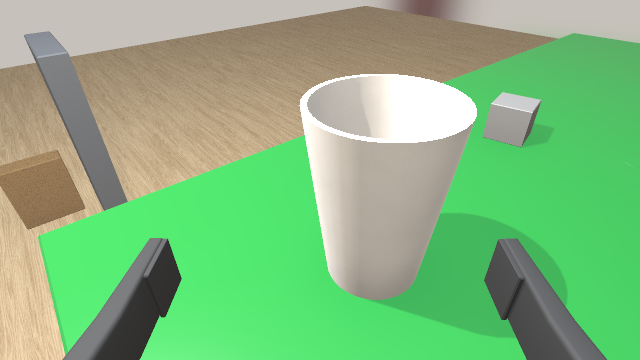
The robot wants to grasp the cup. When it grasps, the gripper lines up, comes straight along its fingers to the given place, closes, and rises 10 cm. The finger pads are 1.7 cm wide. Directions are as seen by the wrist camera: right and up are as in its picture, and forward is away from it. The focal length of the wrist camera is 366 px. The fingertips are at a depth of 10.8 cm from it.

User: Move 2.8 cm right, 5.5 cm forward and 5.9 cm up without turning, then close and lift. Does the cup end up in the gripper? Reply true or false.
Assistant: true
